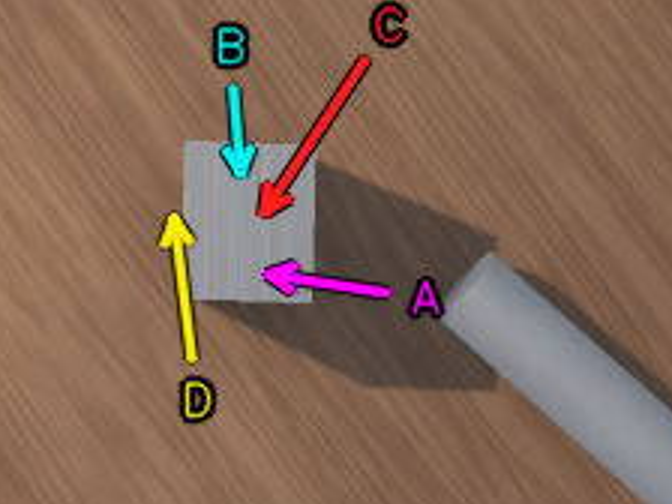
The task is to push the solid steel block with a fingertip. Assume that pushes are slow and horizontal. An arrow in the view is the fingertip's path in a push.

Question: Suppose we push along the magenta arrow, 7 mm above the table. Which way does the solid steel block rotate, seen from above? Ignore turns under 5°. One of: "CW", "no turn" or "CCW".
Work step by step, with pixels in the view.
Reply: The push goes from (386, 292) to (268, 274).
In the view, it goes mostly left.
The center of mass is at (244, 221).
The push's line passes below the center of mass.
Pushing left, below the center of mass, turns it clockwise.
Answer: CW
